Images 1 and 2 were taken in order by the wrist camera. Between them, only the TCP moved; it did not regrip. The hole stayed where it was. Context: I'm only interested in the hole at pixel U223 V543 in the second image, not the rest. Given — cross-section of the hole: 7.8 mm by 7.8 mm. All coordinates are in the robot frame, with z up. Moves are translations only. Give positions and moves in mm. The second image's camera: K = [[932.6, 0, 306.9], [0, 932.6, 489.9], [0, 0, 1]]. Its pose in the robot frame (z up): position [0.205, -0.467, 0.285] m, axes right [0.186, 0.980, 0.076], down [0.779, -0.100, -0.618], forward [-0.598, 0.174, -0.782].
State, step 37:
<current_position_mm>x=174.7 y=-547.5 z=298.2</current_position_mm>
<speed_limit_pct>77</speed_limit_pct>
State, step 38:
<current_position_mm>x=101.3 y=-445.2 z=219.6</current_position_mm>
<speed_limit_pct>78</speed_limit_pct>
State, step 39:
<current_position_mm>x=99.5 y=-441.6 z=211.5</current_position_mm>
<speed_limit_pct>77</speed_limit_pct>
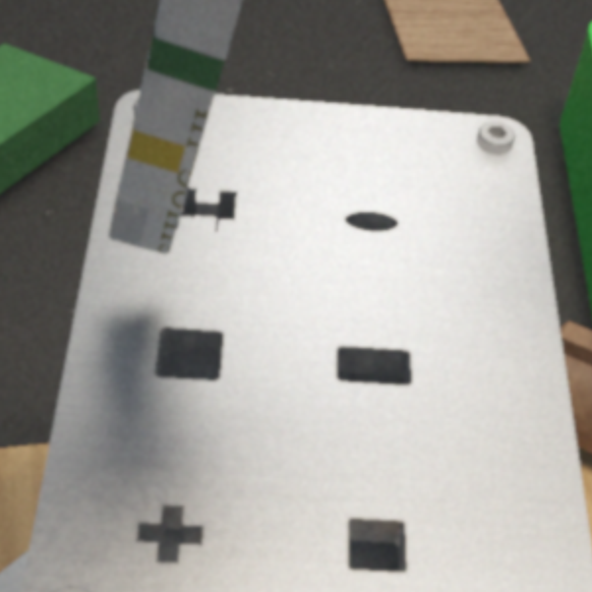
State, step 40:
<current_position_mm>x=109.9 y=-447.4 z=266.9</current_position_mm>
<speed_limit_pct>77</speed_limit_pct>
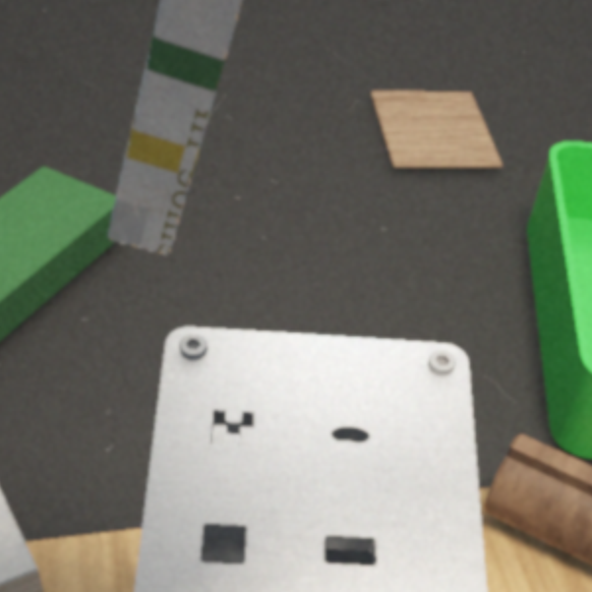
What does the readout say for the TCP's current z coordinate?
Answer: 266.9 mm
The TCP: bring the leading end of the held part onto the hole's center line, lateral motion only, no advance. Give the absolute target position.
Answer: x=119.0 y=-439.0 z=265.9
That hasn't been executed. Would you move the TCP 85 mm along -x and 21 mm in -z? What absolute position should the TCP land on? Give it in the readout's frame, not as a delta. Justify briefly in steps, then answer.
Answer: Now at x=109.9 y=-447.4 z=266.9
Move by x=-85.0 y=0.0 z=-21.0
x: 109.9 - 85.0 = 24.9
y: -447.4 + 0.0 = -447.4
z: 266.9 - 21.0 = 245.9
=> x=24.9 y=-447.4 z=245.9
